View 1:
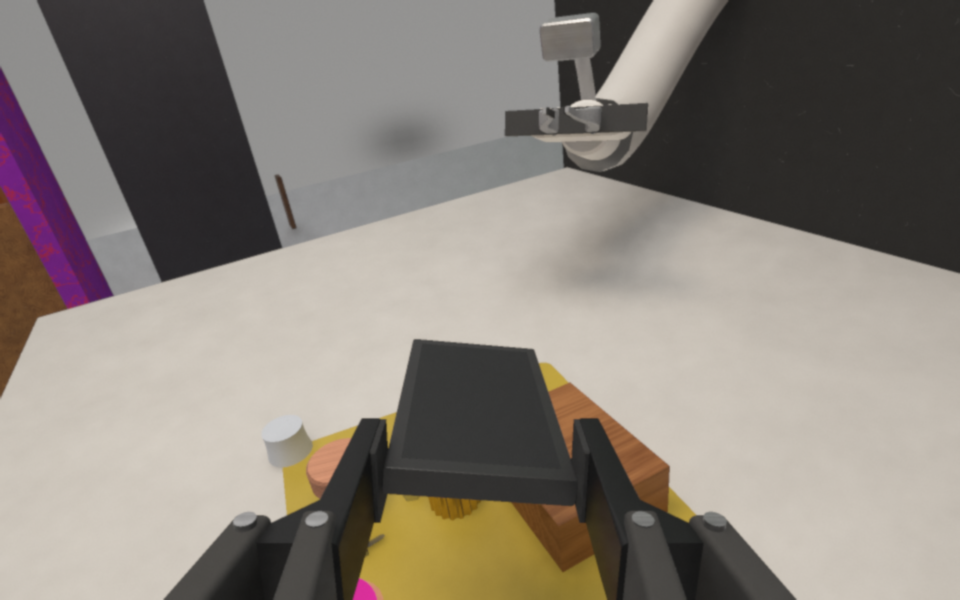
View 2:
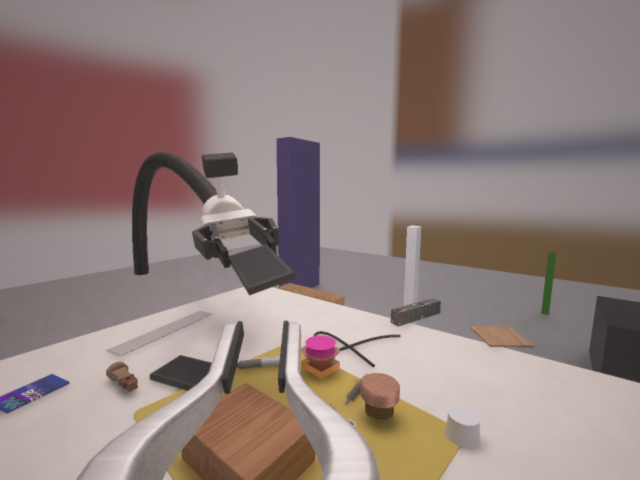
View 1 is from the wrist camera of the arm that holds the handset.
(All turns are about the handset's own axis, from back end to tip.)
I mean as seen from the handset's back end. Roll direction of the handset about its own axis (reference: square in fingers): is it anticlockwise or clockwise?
clockwise
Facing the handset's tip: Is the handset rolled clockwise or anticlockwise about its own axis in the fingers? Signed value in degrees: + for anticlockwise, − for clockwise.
6
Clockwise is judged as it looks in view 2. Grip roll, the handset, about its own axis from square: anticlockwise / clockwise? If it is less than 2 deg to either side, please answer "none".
anticlockwise
